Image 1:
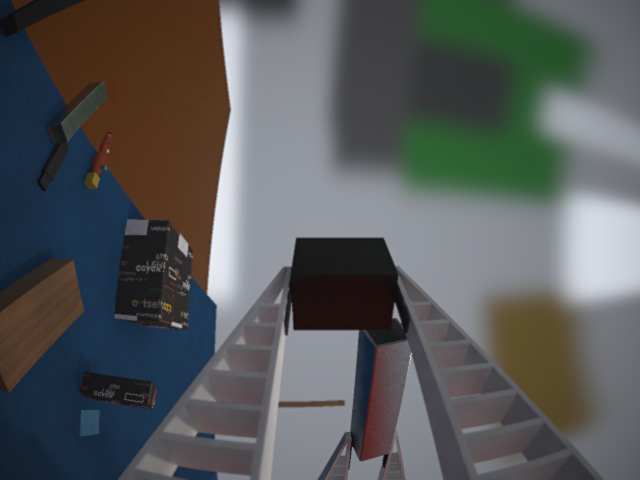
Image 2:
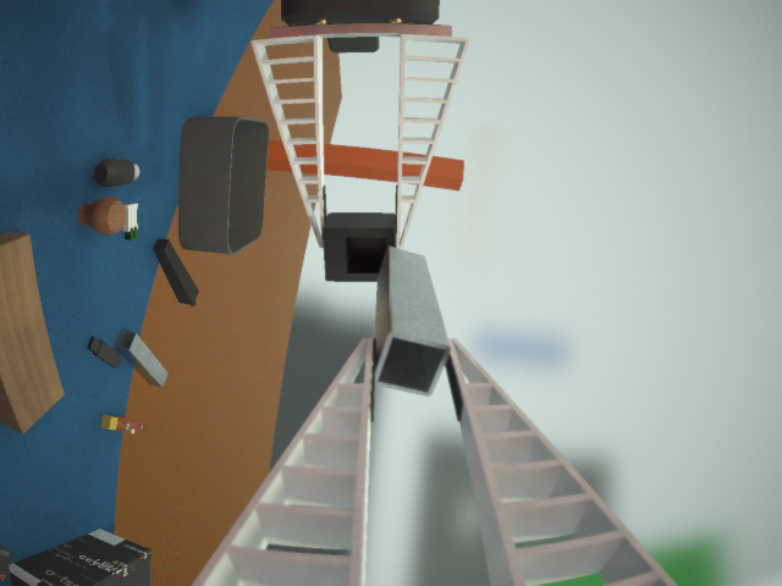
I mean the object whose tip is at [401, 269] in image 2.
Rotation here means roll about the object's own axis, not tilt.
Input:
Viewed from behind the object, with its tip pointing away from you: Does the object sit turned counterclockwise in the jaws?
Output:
No

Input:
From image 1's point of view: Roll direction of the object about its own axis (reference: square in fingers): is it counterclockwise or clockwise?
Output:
Counterclockwise

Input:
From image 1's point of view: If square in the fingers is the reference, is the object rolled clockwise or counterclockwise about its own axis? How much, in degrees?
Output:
16 degrees counterclockwise

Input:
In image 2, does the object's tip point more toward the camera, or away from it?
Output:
Away

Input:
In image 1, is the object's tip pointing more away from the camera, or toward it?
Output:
Toward
